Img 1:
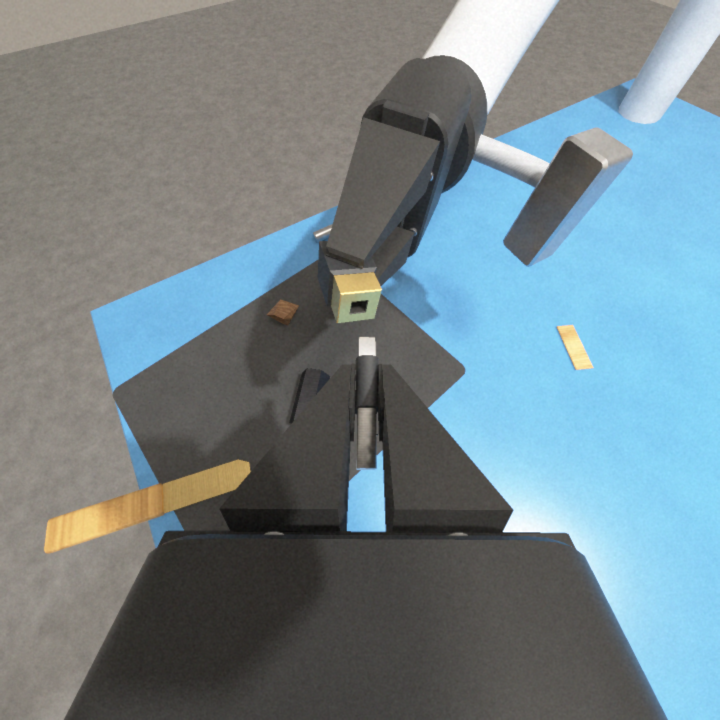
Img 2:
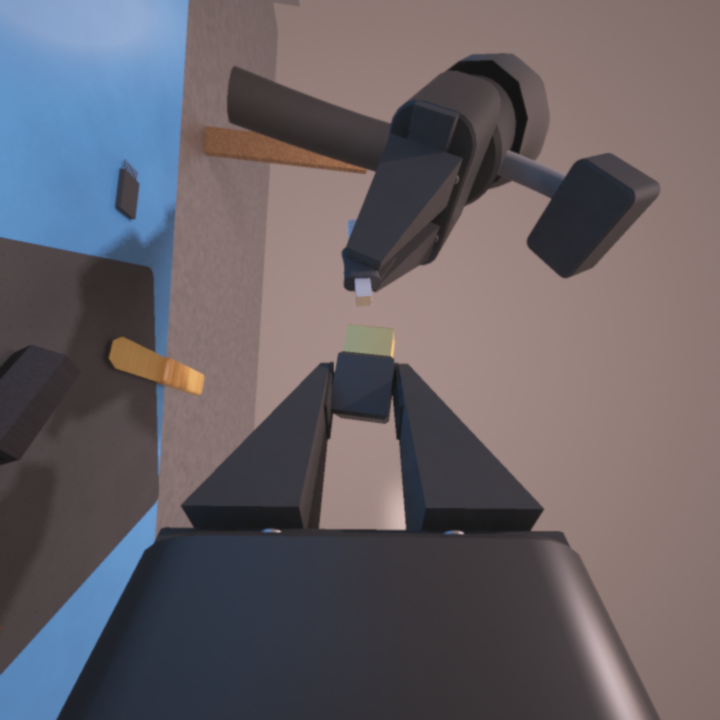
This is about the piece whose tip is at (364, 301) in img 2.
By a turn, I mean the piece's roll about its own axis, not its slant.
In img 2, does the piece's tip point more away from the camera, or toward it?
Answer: Toward

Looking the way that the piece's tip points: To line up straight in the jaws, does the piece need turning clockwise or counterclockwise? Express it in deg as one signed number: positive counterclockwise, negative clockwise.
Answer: +4
